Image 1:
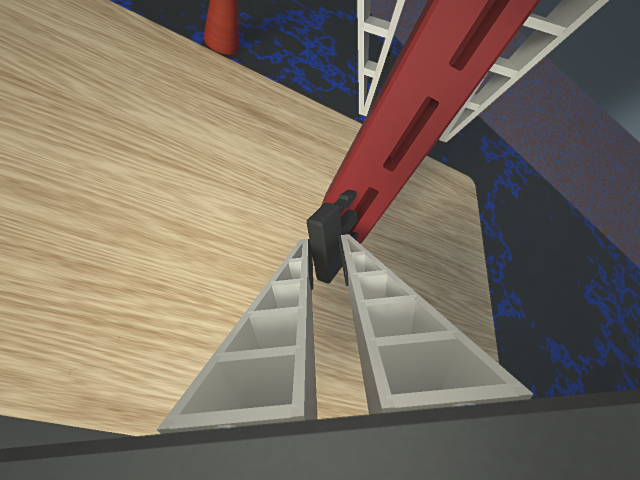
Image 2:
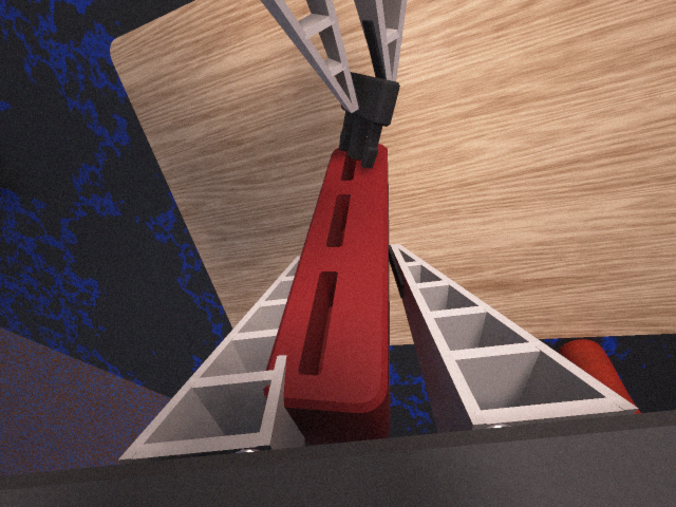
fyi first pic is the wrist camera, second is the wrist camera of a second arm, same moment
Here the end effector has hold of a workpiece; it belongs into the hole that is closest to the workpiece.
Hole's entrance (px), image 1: (358, 213)
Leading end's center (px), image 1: (353, 214)
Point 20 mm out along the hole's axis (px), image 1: (354, 238)
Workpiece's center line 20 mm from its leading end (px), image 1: (332, 238)
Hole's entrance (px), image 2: (350, 163)
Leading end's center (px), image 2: (354, 158)
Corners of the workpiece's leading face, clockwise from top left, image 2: (338, 149), (346, 149), (373, 168), (363, 167)
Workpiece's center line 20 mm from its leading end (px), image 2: (364, 109)
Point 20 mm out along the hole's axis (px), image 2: (344, 117)
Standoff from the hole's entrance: 2.0 mm
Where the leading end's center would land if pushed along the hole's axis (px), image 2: (355, 162)
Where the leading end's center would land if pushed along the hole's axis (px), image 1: (353, 212)

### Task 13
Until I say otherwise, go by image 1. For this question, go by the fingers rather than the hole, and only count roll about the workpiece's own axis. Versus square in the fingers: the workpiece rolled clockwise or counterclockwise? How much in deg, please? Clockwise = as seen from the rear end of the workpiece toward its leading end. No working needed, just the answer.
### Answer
Counterclockwise, 1.7°

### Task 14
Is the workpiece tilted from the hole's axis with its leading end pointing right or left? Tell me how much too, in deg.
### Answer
Right, 20.1°

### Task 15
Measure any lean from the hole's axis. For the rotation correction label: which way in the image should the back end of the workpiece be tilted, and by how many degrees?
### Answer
Right, 20.1°

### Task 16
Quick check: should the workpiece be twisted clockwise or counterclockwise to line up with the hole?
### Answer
clockwise

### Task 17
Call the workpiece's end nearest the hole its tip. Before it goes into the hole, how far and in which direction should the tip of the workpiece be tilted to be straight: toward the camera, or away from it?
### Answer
6.6° away from the camera

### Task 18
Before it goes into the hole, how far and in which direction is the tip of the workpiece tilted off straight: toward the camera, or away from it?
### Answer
6.6° toward the camera

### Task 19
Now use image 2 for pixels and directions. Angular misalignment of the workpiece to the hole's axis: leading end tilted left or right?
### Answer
Left

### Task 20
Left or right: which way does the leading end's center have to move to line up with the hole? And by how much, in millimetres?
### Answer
Left, 2.3 mm

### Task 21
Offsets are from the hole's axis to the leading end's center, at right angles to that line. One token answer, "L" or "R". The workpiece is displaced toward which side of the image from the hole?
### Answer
R
